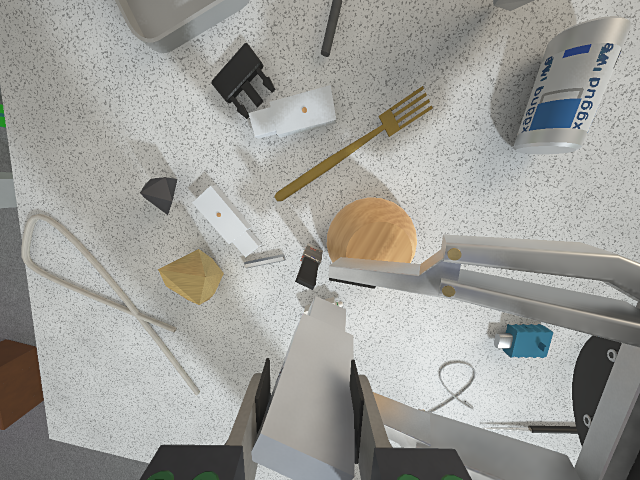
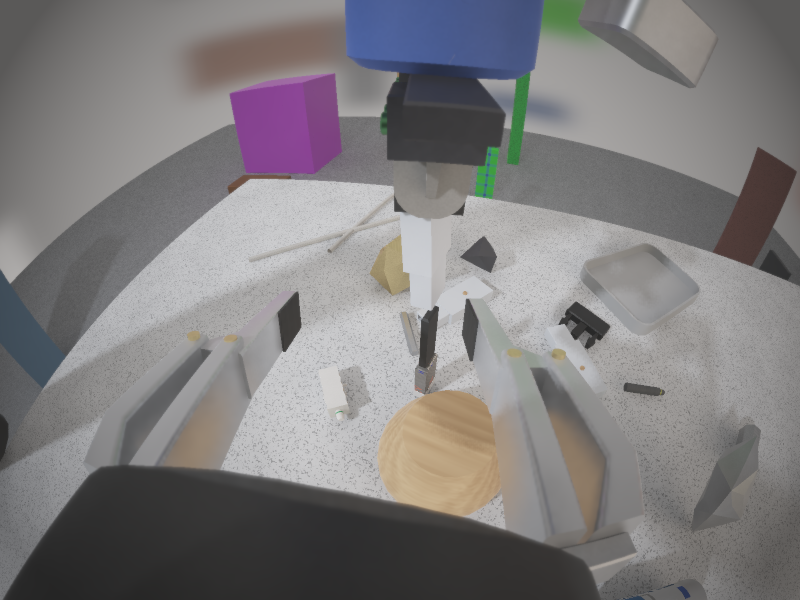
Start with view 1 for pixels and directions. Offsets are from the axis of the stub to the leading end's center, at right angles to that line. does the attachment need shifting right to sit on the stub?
no
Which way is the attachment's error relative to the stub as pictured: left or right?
Right
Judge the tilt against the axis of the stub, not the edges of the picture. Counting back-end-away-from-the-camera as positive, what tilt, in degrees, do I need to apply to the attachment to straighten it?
-3.0 degrees
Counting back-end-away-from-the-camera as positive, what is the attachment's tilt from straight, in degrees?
3.0 degrees
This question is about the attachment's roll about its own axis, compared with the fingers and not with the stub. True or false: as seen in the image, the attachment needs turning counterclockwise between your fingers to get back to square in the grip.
True
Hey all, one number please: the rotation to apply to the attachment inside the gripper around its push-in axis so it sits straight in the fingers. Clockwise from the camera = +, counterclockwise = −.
-20.6°
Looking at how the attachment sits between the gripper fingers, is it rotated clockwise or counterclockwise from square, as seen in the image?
Clockwise
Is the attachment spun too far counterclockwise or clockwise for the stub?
Counterclockwise
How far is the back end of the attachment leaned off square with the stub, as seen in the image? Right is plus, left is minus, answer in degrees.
-5.0°
